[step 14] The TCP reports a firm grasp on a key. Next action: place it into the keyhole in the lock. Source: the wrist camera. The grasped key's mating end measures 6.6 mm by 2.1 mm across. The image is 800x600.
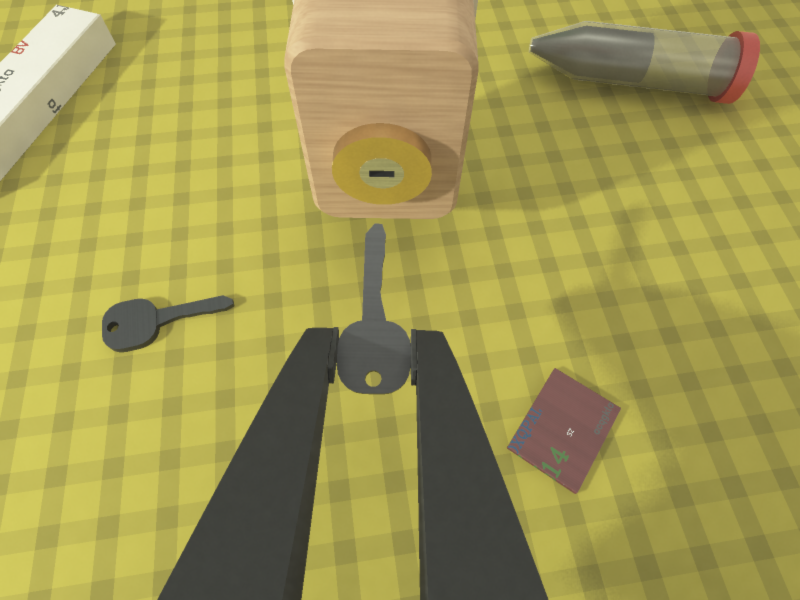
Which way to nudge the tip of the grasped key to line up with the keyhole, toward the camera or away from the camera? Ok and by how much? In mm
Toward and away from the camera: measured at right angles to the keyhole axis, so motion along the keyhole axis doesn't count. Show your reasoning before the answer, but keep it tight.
Leading end at (378, 225), keyhole at (381, 173)
Gap along the axis ≈ 18.1 mm
Pushed straight in, it lands at (380, 172)
Its miss has a component of 1.4 px toward the camera
Scale that way ≈ 2.38 px/mm
Offset = 1.4 / 2.38 = 0.6 mm
So: away, 0.6 mm

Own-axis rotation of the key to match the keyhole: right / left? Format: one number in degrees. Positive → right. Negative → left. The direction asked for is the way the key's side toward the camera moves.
-1

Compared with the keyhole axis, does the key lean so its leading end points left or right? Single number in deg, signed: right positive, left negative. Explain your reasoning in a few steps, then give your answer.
Leading end at (378, 225)
30 mm back along its center line: (374, 336)
If it were straight, that would be at (374, 328)
The difference has a component of 1.0 px right
At about 4.06 px/mm, that's 1.0 / 4.06 = 0.2 mm
Its back end leans asin(0.2 / 30) = 0° that way
So: 0

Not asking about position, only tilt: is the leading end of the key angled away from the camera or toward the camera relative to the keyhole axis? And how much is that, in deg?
toward, 14°
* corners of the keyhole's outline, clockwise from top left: (368, 170), (394, 170), (394, 177), (369, 176)
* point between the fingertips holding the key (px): (374, 335)
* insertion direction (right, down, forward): [0.02, -0.89, 0.46]
